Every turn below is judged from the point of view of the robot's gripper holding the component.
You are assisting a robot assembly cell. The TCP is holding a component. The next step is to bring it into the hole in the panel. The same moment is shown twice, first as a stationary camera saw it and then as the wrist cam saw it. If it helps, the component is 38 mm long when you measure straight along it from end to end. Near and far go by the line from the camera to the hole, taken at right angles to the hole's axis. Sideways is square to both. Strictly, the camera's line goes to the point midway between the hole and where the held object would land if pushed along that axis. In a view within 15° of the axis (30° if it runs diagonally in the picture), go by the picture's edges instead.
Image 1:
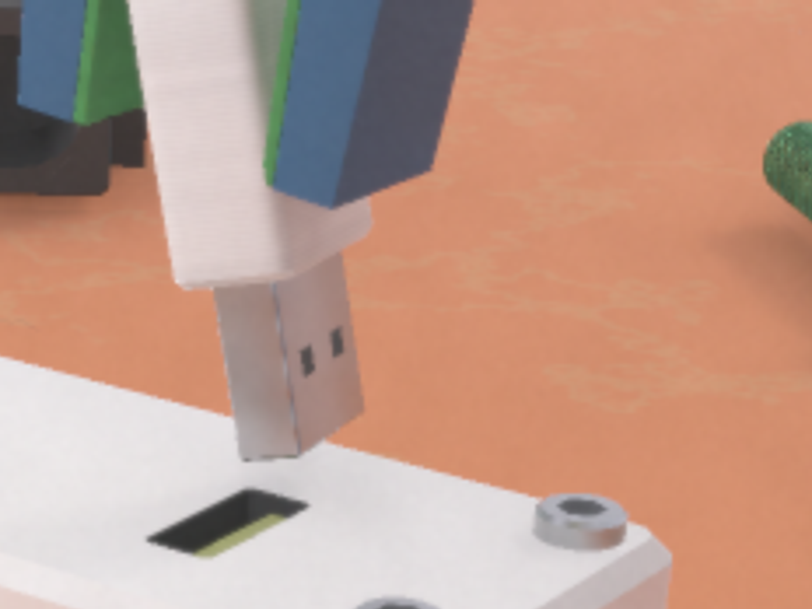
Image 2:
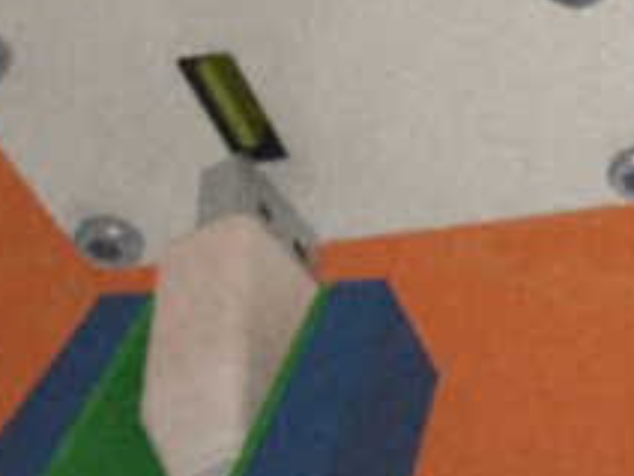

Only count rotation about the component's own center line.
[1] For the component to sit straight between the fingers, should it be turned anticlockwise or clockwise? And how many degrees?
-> clockwise, 10 deg
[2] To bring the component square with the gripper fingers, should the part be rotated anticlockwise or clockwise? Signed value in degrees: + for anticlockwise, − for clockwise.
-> -10
